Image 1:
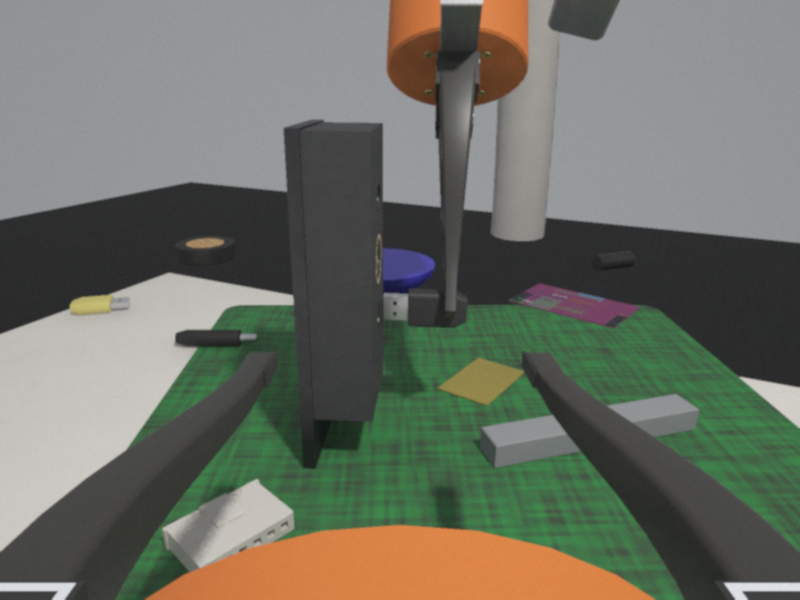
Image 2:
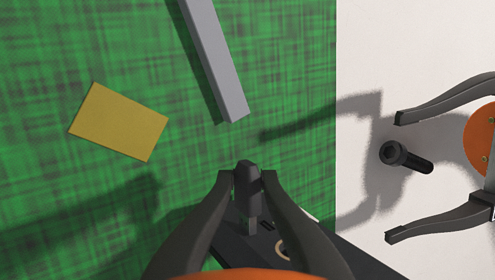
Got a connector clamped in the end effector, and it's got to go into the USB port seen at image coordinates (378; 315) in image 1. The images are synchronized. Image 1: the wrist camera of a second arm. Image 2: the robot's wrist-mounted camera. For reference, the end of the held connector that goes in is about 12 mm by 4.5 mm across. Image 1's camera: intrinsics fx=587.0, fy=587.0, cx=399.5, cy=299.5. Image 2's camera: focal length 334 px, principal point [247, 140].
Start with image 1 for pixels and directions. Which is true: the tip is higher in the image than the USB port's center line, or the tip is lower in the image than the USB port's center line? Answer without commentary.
Higher
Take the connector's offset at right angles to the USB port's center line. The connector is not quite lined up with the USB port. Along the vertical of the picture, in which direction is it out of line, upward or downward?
Upward
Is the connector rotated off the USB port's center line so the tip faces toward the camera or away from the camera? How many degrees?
0 deg
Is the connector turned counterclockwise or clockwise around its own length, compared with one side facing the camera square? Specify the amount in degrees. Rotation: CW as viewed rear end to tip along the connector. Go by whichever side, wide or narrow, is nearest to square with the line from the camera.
20 deg counterclockwise
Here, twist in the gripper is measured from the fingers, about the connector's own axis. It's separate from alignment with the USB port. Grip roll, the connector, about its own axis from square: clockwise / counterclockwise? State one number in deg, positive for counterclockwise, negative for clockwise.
31
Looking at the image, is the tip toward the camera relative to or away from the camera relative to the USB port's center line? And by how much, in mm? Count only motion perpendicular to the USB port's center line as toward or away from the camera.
11.8 mm away
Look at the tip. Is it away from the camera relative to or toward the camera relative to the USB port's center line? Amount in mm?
11.8 mm away
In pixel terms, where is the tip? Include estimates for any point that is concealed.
[383, 306]
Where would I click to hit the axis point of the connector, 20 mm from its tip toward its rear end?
[425, 308]
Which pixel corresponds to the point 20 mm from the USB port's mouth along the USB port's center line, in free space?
[422, 317]
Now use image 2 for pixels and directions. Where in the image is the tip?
[247, 230]
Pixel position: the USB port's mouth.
[266, 225]
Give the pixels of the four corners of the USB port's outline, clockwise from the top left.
[257, 221], [263, 219], [276, 229], [269, 231]
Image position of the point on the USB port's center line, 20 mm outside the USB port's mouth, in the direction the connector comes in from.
[267, 193]
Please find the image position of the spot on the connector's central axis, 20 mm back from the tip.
[247, 196]
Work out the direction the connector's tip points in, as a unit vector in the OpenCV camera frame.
[0.00, 0.96, 0.26]
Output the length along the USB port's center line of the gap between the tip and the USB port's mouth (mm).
0.8
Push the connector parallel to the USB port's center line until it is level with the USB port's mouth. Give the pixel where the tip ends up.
[247, 231]
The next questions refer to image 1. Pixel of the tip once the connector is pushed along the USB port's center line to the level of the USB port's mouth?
[381, 306]
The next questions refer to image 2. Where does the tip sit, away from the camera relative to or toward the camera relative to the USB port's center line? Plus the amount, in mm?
6.8 mm toward
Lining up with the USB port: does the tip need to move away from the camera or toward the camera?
Away
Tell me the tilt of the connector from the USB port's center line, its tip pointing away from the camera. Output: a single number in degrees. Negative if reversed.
0
